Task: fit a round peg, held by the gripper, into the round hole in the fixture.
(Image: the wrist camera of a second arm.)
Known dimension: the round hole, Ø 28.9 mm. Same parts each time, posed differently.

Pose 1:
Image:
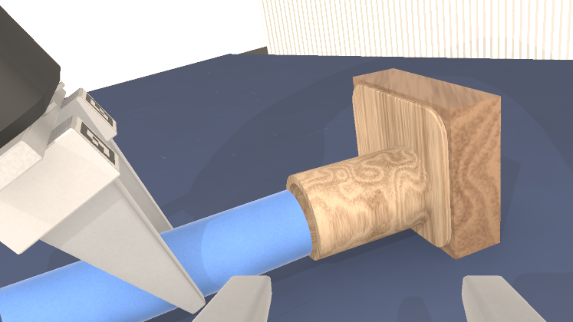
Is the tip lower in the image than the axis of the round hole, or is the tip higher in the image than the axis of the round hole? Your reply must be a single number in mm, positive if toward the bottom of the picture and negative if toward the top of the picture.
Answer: 1.1
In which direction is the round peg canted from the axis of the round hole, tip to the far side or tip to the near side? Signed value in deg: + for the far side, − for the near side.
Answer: 1
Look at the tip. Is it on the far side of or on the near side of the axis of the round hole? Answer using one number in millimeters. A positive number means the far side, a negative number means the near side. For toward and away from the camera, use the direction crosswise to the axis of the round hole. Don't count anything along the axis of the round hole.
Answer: -2.0
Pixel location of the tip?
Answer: (296, 222)
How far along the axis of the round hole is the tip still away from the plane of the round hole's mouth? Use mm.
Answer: 3.4 mm

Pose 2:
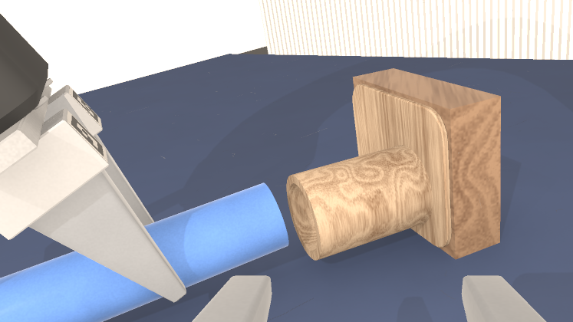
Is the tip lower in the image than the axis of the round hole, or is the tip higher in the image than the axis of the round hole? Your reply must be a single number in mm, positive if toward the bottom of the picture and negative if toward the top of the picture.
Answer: -4.5
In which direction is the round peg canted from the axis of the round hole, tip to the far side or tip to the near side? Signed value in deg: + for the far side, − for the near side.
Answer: -3
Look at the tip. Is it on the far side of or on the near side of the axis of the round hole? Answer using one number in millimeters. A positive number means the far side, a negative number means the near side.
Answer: 4.9
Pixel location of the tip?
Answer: (275, 214)
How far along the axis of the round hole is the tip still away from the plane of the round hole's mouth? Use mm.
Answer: 9.3 mm

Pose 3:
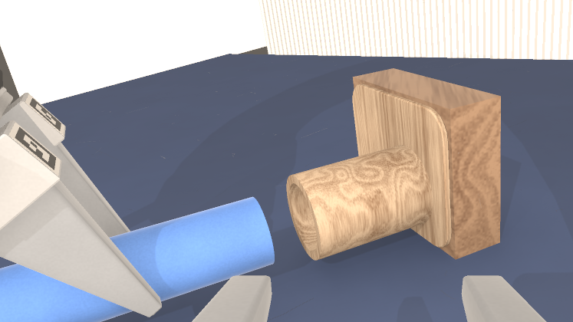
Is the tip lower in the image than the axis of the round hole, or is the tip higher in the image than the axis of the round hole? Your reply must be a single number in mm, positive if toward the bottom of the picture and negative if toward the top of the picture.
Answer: 0.0
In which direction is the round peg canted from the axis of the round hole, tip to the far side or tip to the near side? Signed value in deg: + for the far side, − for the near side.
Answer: 0
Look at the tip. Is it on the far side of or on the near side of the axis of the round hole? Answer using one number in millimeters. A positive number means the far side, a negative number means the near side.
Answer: 0.0
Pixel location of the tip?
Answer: (262, 230)
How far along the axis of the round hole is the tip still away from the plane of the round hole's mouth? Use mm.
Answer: 17.0 mm

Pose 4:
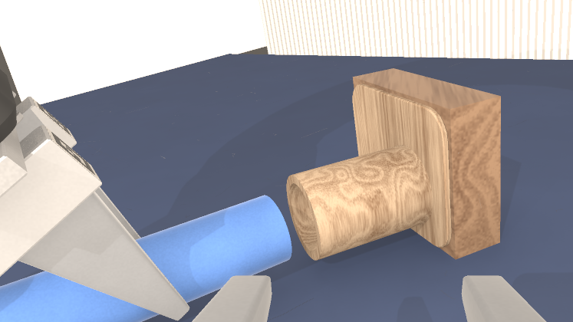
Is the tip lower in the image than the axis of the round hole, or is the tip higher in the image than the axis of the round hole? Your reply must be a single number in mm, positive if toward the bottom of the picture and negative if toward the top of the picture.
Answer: 0.6
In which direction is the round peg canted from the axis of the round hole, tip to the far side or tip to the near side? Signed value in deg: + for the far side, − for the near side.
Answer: 7
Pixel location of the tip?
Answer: (275, 228)
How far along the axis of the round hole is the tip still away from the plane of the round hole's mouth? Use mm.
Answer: 11.9 mm

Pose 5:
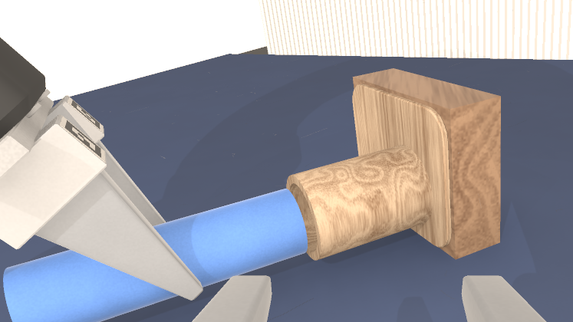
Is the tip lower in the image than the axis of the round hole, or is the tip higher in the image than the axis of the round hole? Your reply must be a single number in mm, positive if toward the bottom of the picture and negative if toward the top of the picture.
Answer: 0.2
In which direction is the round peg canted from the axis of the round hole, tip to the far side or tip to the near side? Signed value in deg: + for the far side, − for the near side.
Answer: 0
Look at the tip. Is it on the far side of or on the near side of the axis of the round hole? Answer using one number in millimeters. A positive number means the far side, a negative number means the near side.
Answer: 3.8
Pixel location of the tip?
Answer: (294, 220)
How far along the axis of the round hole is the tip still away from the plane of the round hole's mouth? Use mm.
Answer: 2.6 mm

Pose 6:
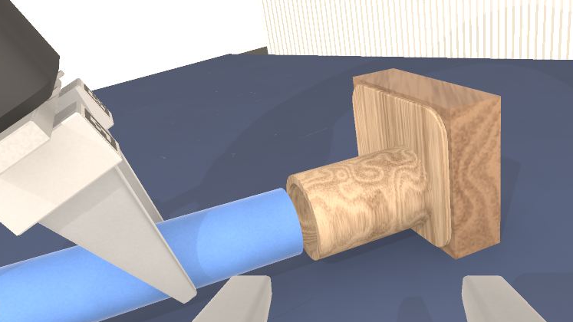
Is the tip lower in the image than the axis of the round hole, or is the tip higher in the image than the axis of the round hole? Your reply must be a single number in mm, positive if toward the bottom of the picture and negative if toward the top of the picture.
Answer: -0.3
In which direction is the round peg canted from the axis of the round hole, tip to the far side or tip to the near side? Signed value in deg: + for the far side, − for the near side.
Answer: 0
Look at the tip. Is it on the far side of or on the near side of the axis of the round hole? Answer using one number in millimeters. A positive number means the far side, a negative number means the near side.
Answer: -0.2
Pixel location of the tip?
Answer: (290, 221)
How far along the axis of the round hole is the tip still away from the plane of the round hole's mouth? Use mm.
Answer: 5.4 mm

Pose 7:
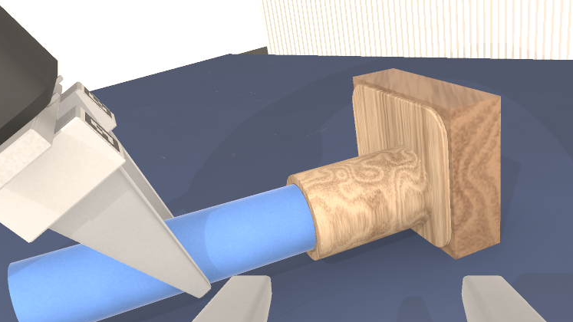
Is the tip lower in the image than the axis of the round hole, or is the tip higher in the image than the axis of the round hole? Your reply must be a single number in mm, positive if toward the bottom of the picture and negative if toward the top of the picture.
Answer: -0.5
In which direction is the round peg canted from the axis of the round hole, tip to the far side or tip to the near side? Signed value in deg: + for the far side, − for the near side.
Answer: 0
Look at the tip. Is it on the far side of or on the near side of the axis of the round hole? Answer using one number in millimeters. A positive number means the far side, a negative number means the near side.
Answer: -0.2
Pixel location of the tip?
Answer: (302, 216)
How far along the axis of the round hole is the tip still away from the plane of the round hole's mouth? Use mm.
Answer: 0.2 mm

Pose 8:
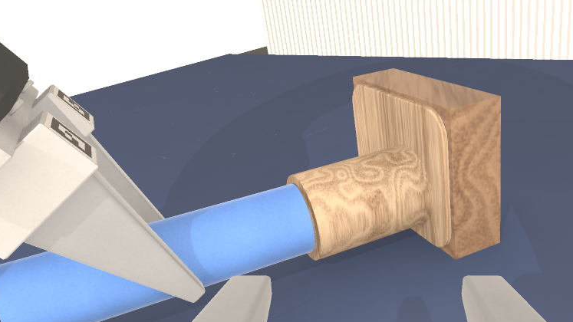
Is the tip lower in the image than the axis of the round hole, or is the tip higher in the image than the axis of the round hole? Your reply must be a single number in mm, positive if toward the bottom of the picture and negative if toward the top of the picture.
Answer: -0.2
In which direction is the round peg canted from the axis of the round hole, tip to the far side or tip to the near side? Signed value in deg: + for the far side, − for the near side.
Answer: -1
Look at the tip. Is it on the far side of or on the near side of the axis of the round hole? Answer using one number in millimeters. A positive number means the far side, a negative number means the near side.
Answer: -7.7
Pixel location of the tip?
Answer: (301, 217)
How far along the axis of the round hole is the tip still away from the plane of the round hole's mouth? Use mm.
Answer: 2.6 mm
